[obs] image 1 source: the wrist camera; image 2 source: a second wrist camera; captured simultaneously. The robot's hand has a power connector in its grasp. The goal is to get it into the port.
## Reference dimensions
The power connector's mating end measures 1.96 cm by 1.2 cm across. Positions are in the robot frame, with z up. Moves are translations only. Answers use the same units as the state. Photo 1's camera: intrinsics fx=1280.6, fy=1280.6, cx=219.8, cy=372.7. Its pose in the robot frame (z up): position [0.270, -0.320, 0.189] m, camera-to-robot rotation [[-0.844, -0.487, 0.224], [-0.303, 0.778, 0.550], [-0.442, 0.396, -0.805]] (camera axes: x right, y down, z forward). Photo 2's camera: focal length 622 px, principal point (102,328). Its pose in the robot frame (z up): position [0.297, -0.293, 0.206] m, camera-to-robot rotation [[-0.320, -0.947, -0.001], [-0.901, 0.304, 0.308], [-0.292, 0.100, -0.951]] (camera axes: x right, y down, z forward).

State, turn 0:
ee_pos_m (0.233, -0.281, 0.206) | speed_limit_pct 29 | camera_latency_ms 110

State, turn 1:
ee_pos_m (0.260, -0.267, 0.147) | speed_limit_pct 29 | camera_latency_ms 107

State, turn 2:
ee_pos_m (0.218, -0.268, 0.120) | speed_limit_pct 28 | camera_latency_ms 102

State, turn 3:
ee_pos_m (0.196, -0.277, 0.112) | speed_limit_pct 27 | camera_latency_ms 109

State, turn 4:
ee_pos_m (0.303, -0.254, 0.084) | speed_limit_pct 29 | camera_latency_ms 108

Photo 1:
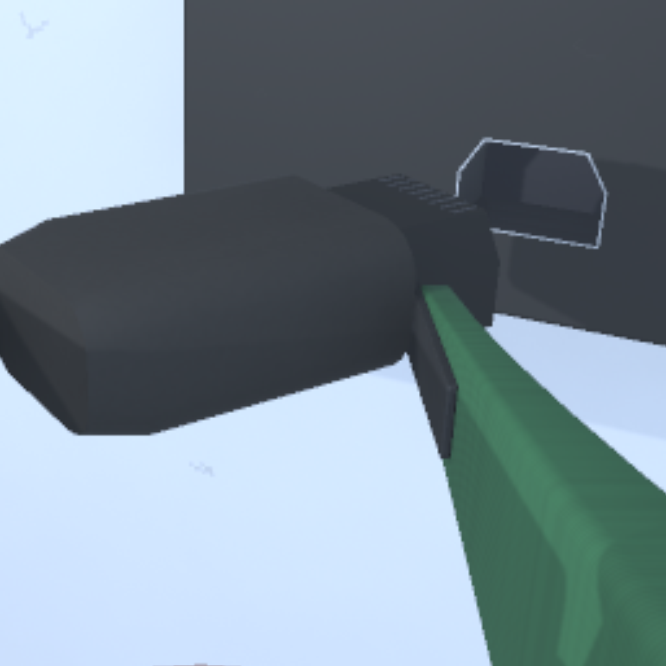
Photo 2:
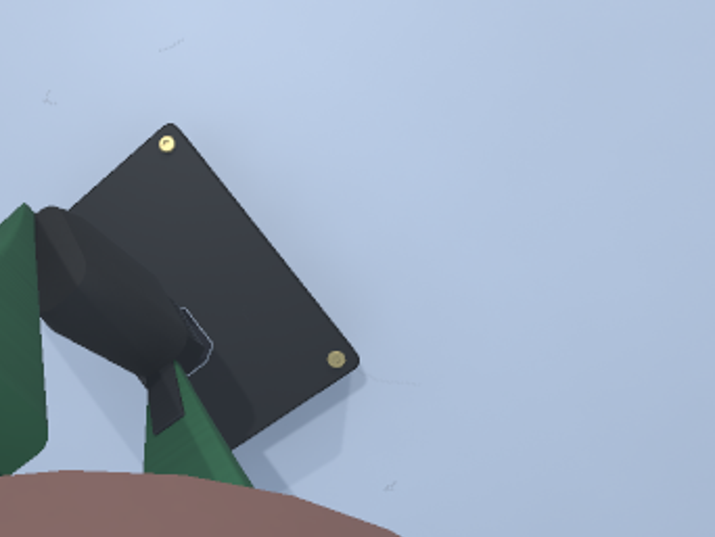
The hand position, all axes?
(0.303, -0.254, 0.084)

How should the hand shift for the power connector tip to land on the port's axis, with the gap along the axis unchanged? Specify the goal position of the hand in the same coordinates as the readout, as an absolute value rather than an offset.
(0.301, -0.248, 0.084)
